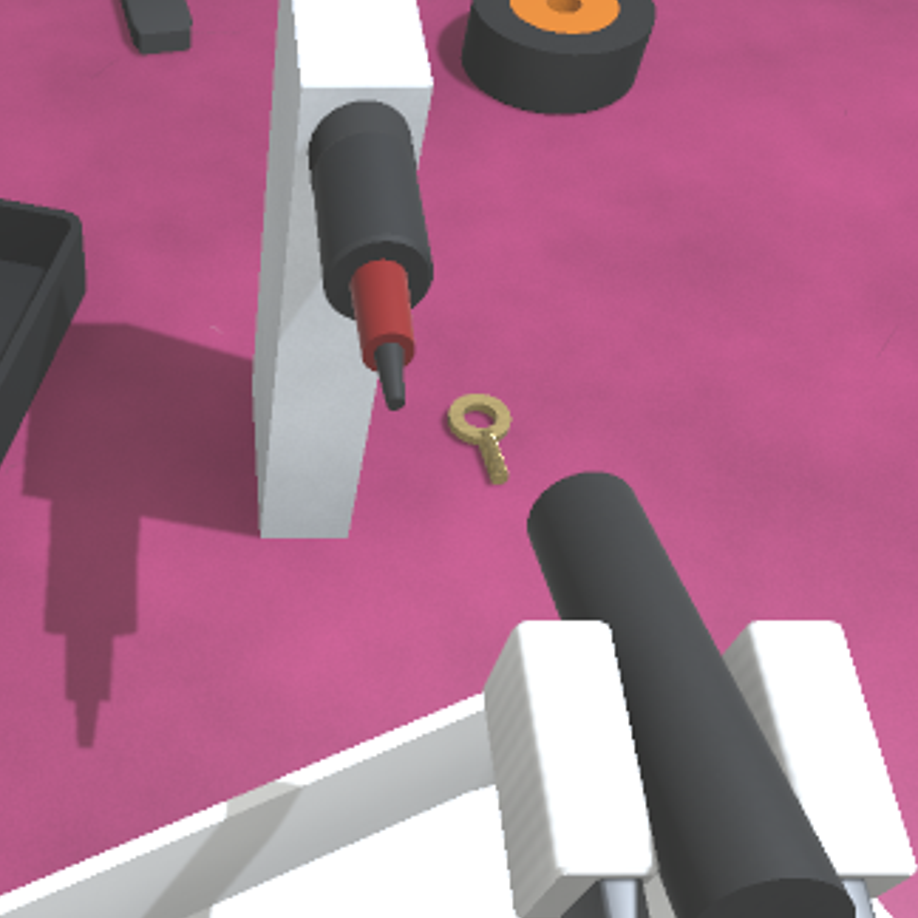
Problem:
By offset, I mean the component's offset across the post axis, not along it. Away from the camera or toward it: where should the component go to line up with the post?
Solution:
Away from it
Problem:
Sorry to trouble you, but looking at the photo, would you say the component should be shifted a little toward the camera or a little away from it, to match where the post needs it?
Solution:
away
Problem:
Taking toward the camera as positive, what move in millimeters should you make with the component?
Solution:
-1.2 mm
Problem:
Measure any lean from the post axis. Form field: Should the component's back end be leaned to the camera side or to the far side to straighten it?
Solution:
The back end should be leaned 17° to the far side.
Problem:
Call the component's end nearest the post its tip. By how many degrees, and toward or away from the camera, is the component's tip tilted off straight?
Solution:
17 degrees, away from the camera.
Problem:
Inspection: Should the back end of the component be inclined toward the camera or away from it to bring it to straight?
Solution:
The back end should be inclined 17° away from the camera.
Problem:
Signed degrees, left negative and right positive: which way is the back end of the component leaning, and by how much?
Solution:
+5°
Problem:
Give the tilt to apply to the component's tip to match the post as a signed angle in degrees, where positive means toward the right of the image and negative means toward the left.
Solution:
+5°
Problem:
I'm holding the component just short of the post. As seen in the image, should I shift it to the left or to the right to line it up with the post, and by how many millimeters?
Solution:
To the left, 17.6 mm
